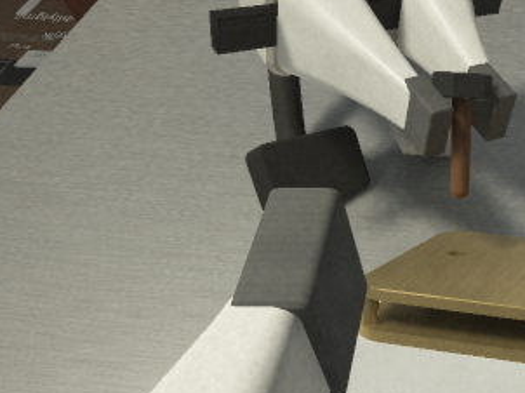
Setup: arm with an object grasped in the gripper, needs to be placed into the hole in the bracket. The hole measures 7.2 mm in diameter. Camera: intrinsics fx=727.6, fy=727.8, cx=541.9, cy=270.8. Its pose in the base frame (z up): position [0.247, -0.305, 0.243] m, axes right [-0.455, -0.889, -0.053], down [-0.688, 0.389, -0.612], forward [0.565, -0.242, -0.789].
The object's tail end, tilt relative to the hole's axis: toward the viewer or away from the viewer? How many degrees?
Away, 1.8°
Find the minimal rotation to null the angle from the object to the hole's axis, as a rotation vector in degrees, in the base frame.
[0, -2, -1]
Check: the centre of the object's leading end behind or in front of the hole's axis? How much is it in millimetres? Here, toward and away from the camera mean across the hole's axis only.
Can't tell exactly from this view: somewhere between 7.0 mm in front and 5.0 mm behind. A closer look or another angle would help.
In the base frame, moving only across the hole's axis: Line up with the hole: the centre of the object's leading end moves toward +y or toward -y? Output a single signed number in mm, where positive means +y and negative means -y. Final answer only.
0.1
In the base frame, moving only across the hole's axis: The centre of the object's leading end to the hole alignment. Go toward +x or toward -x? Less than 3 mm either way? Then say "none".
none
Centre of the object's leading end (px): [459, 198]
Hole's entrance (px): [456, 253]
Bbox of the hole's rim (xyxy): [446, 251, 466, 256]
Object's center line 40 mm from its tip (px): [462, 83]
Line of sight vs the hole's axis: 76.8°
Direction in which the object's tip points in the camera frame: [-0.05, 0.98, 0.22]
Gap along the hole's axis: 20.1 mm
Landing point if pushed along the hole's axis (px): [456, 253]
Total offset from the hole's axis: 0.1 mm
